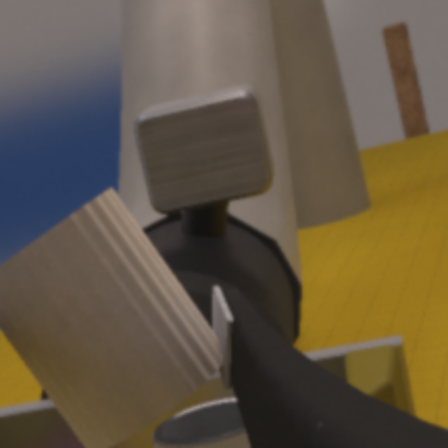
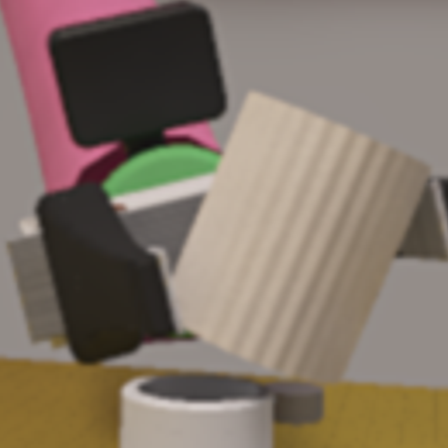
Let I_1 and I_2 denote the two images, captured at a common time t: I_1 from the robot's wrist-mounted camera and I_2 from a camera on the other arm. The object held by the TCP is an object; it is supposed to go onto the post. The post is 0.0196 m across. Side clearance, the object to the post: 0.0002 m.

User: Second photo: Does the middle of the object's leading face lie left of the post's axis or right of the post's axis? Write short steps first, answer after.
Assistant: Lower end at [251, 340], post at [198, 388]
Gap along the axis ≈ 5.9 mm
Pushed straight on, it lands at [250, 383]
Its miss has a component of 51.8 px right
Scale that way ≈ 7.59 px/mm
Offset = 51.8 / 7.59 = 6.8 mm
Answer: Right

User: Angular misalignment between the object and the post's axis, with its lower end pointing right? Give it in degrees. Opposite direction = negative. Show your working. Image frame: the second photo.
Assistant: Lower end at [251, 340]
30 mm back along its center line: [339, 132]
If it were straight, that would be at [259, 115]
The difference has a component of 80.3 px right
At about 7.57 px/mm, that's 80.3 / 7.57 = 10.6 mm
Its rear end leans asin(10.6 / 30) = 21° that way, so its lower end points left
Answer: -21

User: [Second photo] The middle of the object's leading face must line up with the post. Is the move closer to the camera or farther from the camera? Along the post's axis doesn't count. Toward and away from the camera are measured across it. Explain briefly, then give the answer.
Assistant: The second photo: lower end at [251, 340], post at [198, 388]
The first photo: lower end at [157, 401], post at [212, 419]
Let g be the gap along the axis, d the offset away from the second photo's camera, and s the offset to the right in the second photo
s ≈ 6.8 mm
In the second photo it looks 6.5 mm out along the axis: 0.98 g + 0.22 d - 0.01 s = 6.5
In the first photo it looks 4.7 mm out along the axis: 0.95 g - 0.3 d + 0.04 s = 4.7
Solving: g = 5.9 mm, d = 3.8 mm
Answer: Closer

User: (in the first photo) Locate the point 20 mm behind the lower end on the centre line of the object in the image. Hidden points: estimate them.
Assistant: [81, 294]

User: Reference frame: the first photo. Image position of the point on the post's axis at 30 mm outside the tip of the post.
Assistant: [163, 234]

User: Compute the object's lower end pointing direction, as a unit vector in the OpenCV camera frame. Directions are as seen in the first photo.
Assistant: [0.58, 0.81, 0.07]

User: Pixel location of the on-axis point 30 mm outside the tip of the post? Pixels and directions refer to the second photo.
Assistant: [205, 157]

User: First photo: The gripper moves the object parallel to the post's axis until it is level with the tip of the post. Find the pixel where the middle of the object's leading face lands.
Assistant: [167, 437]

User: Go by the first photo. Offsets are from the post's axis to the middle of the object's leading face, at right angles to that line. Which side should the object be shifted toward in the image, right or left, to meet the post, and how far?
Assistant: Right, 7.4 mm
